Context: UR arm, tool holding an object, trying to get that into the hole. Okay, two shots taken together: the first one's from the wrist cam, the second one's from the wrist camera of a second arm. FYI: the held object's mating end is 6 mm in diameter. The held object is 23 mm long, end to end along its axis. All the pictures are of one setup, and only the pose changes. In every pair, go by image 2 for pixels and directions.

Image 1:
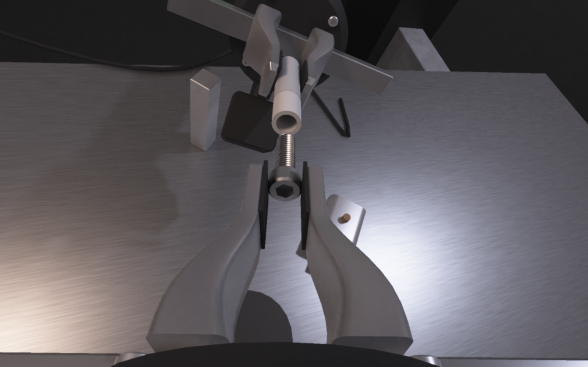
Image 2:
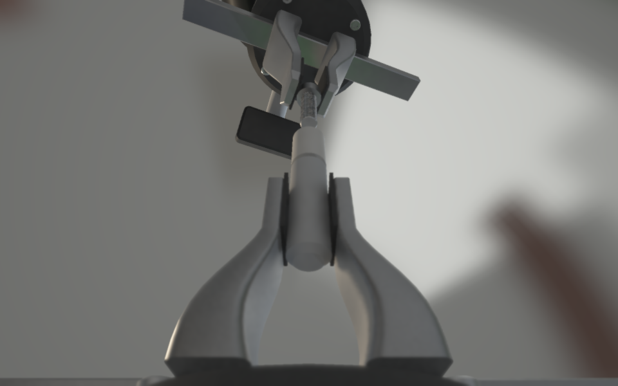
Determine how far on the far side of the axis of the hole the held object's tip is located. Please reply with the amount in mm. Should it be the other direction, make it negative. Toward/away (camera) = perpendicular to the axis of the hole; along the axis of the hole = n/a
0.0
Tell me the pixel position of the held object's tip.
[308, 124]
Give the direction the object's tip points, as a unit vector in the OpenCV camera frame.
[0.00, 0.68, -0.74]

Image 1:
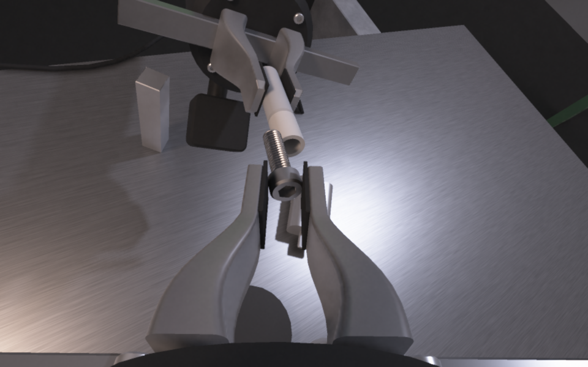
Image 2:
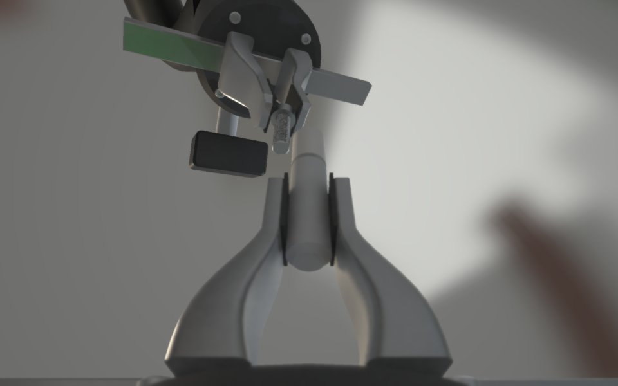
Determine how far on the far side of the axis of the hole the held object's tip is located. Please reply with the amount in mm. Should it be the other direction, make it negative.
+5.8
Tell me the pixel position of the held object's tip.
[280, 148]
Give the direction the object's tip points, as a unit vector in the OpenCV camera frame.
[0.01, 0.68, -0.74]
